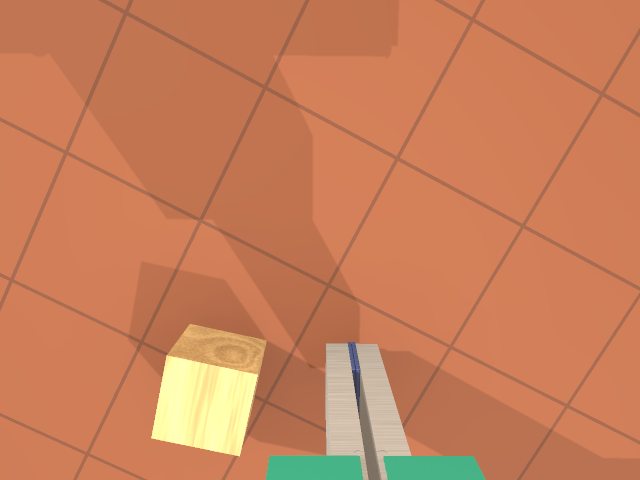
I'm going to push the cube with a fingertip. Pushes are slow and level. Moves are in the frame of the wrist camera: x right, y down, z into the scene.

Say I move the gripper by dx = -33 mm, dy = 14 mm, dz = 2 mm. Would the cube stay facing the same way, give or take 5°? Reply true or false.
false

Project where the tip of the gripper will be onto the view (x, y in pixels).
(239, 418)

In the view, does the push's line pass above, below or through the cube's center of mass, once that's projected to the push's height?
Below it
